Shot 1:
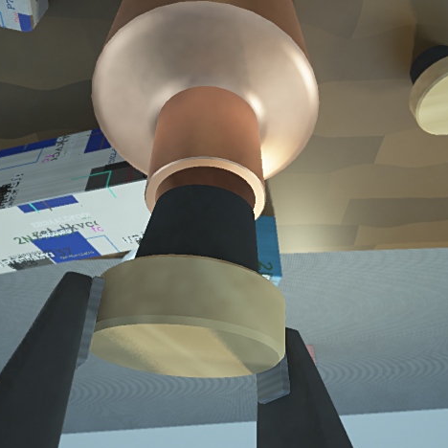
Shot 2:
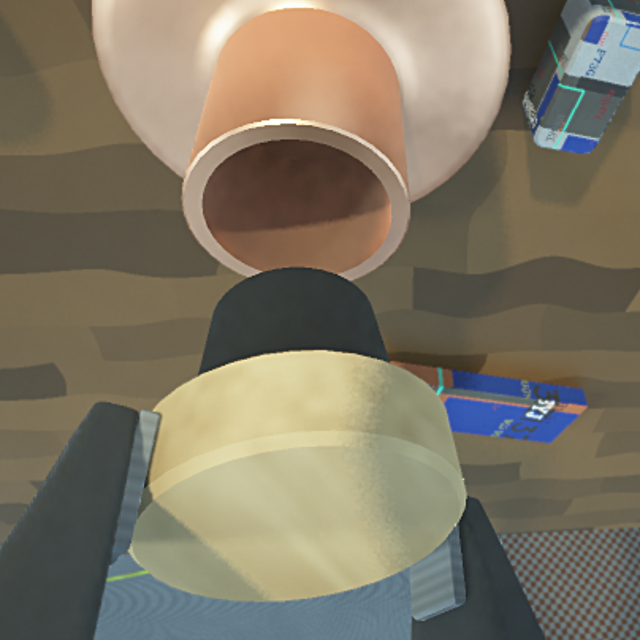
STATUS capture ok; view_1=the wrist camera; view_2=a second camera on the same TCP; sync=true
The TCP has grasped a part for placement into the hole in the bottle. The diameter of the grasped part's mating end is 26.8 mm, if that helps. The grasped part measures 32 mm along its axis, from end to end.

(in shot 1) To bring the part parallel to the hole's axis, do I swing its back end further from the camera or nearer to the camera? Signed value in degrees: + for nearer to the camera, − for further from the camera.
5
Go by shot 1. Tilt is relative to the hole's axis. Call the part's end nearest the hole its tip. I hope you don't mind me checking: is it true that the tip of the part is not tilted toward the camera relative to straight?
No
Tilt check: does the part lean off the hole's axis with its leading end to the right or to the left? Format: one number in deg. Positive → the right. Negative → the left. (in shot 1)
5
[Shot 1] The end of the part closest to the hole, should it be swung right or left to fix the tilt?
It should be swung left.
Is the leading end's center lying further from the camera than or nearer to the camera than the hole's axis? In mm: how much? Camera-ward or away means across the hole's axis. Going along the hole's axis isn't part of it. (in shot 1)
Nearer, 10.0 mm
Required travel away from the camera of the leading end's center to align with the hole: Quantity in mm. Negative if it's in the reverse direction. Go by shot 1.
10.0
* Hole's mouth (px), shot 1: (206, 202)
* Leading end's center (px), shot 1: (205, 215)
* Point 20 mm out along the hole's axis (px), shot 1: (204, 263)
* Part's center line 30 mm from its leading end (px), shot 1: (186, 345)
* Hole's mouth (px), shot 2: (298, 216)
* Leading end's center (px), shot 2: (294, 326)
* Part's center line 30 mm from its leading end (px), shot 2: (303, 519)
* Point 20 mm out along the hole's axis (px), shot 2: (290, 322)
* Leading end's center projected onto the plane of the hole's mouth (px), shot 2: (299, 262)
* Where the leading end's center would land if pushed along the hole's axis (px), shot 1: (206, 176)
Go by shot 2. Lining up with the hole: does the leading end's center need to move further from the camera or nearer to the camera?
Nearer
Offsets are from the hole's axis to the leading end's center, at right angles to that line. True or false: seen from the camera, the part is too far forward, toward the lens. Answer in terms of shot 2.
False
